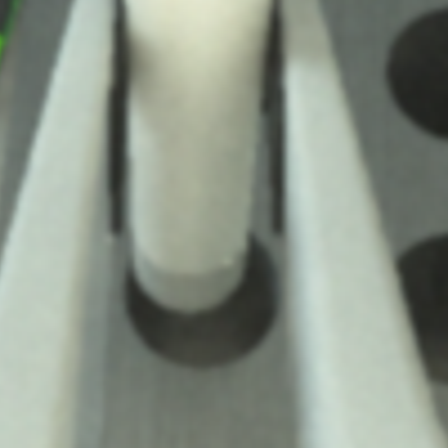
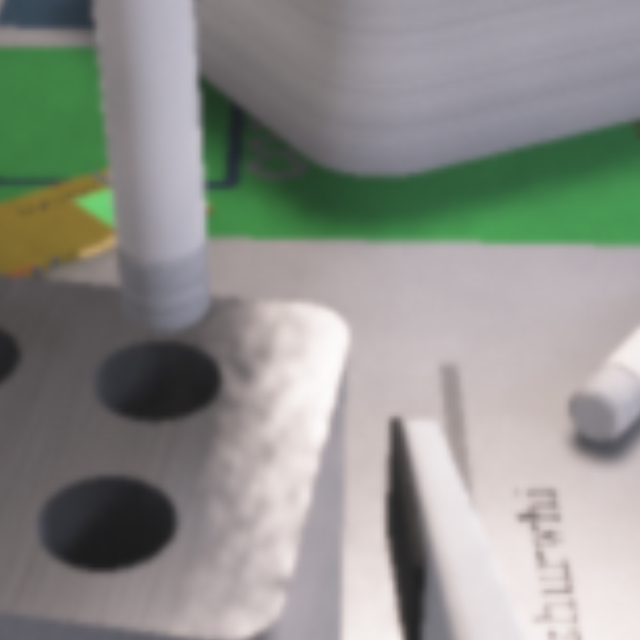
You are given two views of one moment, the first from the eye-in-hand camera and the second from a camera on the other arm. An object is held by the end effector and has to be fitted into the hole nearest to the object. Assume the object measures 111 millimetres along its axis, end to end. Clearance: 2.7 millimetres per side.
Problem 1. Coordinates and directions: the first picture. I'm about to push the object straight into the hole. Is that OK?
Yes. It's lined up and straight, so push it straight in.
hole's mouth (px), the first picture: (202, 291)
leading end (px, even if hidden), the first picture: (189, 261)
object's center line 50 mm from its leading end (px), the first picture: (197, 29)
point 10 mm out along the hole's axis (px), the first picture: (202, 258)
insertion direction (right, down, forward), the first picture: [0.00, 0.50, 0.86]
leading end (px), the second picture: (165, 309)
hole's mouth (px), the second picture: (158, 380)
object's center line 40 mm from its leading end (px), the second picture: (144, 16)
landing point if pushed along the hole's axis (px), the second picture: (169, 378)
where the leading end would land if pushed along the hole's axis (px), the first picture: (189, 296)
